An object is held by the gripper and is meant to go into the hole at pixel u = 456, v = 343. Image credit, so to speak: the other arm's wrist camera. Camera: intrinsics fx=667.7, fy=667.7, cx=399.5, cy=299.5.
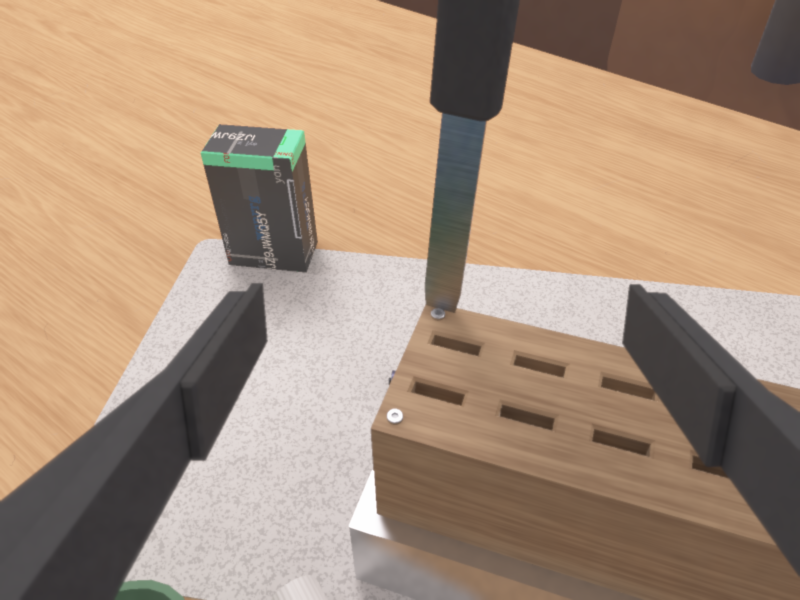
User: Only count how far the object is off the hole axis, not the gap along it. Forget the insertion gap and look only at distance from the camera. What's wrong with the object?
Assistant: Too far from the camera.
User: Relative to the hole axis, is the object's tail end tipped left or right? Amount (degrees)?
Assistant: Right, 3°
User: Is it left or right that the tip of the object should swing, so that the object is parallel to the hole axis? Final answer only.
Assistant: Right
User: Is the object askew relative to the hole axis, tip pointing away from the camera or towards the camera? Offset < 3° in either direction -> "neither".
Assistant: Towards
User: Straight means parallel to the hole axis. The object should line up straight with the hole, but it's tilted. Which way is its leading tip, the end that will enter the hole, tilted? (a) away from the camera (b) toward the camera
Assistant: b
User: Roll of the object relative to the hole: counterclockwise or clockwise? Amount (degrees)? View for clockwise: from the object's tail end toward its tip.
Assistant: Clockwise, 2°
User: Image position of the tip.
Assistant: (440,308)
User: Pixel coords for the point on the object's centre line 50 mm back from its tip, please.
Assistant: (456,177)
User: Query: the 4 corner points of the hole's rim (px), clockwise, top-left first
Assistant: (434,332), (481,344), (478,354), (430,342)
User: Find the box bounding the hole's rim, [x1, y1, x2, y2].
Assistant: [430, 332, 481, 354]
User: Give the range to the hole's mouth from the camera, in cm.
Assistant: 21.4 cm
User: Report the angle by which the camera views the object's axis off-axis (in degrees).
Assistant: 49°
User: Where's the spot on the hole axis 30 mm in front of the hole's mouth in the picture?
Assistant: (461,274)
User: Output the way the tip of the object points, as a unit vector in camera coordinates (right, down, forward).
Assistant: [-0.05, 0.76, 0.65]
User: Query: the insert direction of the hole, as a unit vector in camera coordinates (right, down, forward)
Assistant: [0.01, 0.71, 0.71]
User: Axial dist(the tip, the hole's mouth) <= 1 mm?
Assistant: Yes
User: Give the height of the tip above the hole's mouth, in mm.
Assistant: 0.3 mm
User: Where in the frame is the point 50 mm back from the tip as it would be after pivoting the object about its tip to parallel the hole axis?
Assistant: (446,184)
